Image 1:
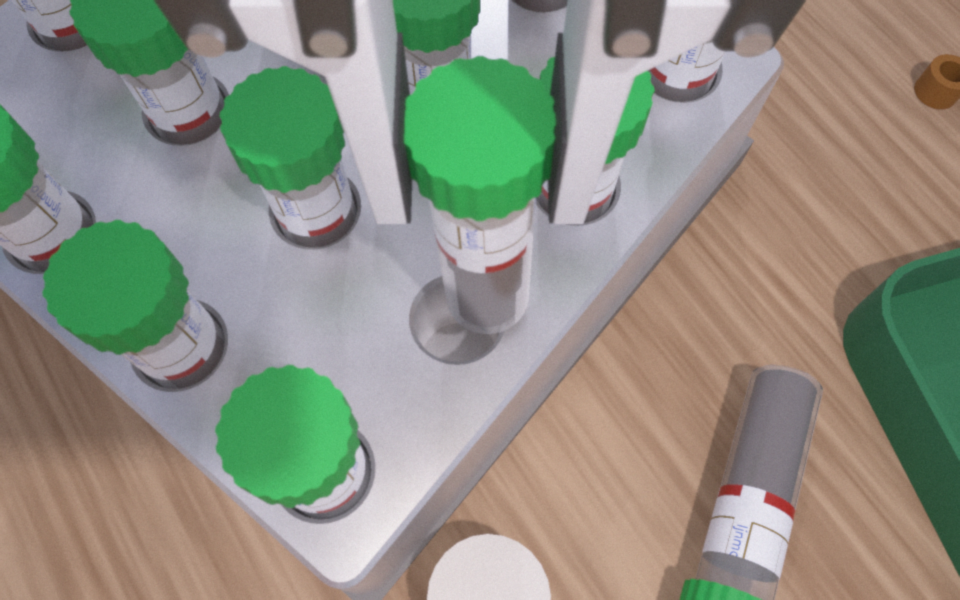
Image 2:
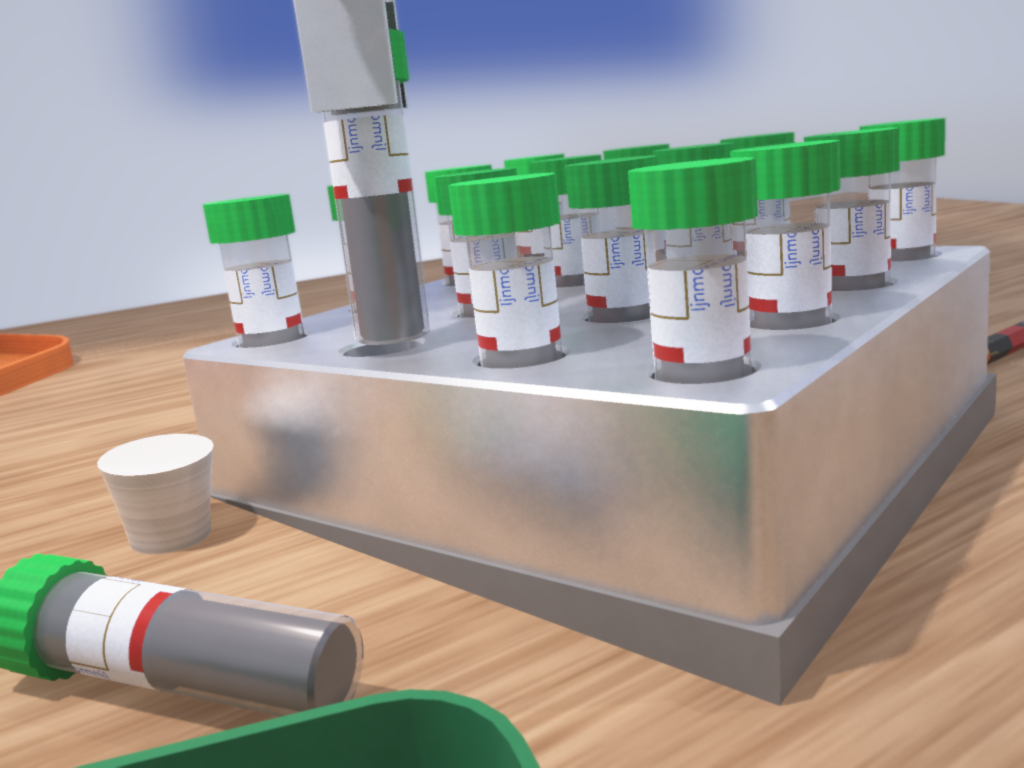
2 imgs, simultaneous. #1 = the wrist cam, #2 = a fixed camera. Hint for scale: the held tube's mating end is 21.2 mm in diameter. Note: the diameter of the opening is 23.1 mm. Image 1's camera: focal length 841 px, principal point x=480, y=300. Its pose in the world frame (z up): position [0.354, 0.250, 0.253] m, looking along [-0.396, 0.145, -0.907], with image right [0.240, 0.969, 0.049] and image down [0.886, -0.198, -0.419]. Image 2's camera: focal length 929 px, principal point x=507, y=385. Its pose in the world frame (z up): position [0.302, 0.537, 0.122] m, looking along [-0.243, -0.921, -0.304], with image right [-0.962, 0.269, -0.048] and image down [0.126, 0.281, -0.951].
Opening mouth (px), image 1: x=457, y=318
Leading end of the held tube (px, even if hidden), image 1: x=487, y=296
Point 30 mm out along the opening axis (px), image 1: x=454, y=272
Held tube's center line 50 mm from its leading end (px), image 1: x=483, y=204
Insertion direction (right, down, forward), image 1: [0.00, 0.36, 0.93]
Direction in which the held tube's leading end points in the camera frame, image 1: [0.03, 0.37, 0.93]
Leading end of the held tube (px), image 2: x=393, y=337
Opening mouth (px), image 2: x=381, y=345
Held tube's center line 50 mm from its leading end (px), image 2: x=369, y=155
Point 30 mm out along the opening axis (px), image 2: x=366, y=242
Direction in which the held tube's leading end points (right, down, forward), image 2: [0.10, 0.97, 0.23]
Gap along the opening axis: 0.0036 m
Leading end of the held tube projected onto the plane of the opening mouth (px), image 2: x=395, y=349
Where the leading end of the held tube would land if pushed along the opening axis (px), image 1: x=487, y=301

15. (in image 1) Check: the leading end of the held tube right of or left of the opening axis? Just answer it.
Right

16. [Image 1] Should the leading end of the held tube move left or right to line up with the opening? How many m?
Left, 0.0079 m

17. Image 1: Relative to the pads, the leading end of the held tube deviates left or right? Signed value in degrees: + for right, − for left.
+1

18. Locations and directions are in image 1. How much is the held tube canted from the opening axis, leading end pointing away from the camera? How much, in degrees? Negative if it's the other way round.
0

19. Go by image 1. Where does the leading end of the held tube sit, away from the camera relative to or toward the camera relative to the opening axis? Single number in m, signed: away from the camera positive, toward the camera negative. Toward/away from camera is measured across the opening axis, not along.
+0.0044

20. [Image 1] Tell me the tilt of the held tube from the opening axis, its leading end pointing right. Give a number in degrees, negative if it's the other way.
+1

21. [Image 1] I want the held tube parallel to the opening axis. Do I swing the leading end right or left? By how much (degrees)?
Left, 1°
